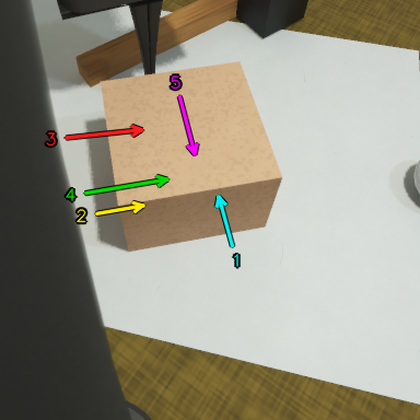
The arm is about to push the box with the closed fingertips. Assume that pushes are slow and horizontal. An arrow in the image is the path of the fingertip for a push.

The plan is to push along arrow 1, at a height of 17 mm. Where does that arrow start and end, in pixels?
From [232, 246] to [218, 196]

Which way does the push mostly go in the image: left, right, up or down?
up

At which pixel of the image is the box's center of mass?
[184, 155]

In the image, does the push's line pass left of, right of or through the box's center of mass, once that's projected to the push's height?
Right of it

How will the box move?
It slides, and turns counterclockwise by about 10° (seen from above).
